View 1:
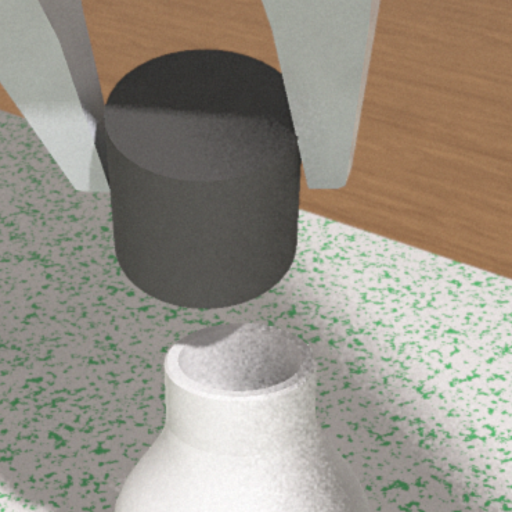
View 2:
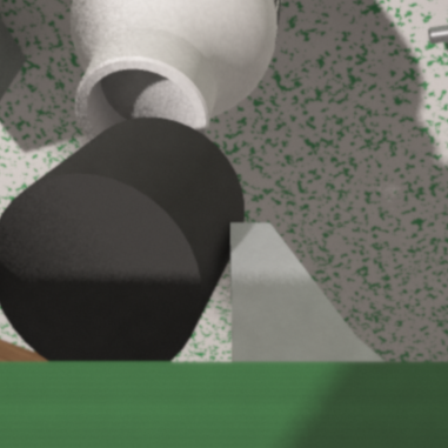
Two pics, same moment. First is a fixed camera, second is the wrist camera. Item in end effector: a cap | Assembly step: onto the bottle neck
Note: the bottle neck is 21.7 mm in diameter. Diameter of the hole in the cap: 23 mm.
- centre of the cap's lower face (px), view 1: (206, 241)
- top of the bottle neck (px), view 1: (240, 358)
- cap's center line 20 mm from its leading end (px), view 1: (204, 135)
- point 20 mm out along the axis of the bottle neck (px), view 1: (238, 230)
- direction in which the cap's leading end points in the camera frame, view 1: [-0.02, 0.69, 0.72]
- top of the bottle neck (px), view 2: (140, 116)
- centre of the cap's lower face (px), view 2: (157, 202)
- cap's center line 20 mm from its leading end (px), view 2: (105, 265)
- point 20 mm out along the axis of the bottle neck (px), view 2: (109, 200)
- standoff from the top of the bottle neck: 16 mm
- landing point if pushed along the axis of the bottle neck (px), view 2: (177, 134)
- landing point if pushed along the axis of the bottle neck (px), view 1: (208, 342)

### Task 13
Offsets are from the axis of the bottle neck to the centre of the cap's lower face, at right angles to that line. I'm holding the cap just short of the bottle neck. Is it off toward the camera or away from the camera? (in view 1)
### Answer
It's off away from the camera.

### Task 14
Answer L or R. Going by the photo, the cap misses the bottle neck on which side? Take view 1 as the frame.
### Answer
L

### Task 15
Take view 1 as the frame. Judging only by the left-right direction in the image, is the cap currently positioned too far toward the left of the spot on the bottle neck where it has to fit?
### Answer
Yes

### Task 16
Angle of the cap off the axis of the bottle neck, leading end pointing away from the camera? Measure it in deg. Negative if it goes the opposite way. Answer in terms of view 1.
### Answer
+21

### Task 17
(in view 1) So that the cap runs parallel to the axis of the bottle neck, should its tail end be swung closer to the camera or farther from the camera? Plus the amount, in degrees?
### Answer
farther, 21°
